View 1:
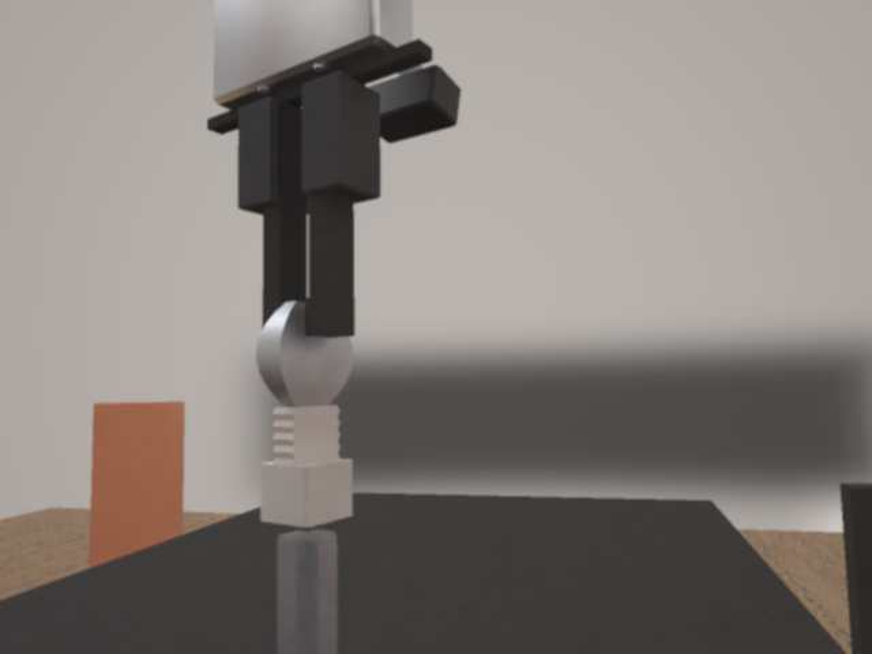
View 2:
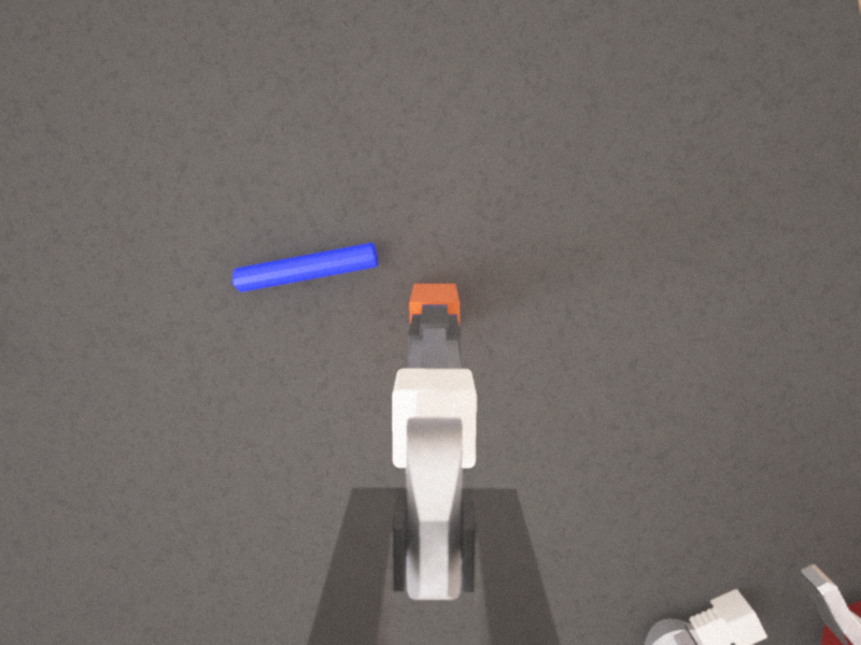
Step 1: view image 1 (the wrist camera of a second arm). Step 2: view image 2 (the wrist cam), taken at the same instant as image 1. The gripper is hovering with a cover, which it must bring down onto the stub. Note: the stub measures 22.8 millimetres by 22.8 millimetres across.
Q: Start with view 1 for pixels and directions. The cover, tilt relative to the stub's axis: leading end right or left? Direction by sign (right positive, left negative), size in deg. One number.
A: 0.0

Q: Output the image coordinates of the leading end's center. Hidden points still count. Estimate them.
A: (307, 518)

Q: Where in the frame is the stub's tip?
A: (307, 535)

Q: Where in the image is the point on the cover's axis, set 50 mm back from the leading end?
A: (307, 396)

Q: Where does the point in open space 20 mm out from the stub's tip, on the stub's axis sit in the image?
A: (307, 486)

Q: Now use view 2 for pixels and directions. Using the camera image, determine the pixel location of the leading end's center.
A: (434, 403)

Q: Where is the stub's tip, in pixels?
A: (434, 397)

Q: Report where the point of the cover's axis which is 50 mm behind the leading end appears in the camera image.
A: (434, 468)

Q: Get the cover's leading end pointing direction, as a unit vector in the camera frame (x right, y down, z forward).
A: [0.01, -0.22, 0.98]

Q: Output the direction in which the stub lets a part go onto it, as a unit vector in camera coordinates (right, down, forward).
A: [0.01, -0.22, 0.98]

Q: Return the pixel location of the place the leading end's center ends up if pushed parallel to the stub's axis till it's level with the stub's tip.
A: (434, 397)

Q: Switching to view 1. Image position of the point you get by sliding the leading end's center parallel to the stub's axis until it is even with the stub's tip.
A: (307, 535)
